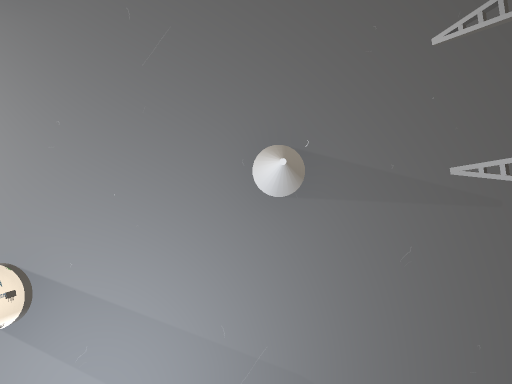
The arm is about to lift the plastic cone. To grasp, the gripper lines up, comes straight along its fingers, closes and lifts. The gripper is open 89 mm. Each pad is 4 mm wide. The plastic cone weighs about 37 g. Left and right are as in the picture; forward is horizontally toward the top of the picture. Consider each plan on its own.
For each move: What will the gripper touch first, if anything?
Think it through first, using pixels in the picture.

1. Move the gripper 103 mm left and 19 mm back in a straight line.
Path of the gripper's tip: [442, 106] to [298, 132]
Height above the table: 79 mm to 79 mm
Nothing is in the way.
Answer: Nothing

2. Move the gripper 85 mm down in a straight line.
Path of the gripper's tip: [442, 106] to [406, 128]
Height above the table: 79 mm to -6 mm
After 79 mm, a finger hits the table at [402, 73].
Answer: The table

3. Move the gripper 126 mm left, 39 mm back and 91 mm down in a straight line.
Path of the gripper's tip: [442, 106] to [263, 173]
Height above the table: 79 mm to -12 mm
After 136 mm, a finger hits the table at [280, 110].
Answer: The table

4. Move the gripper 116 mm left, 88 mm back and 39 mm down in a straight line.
Path of the gripper's tip: [442, 106] to [277, 229]
Height above the table: 79 mm to 39 mm
After 132 mm, a finger hits the plastic cone at [288, 157].
Answer: The plastic cone
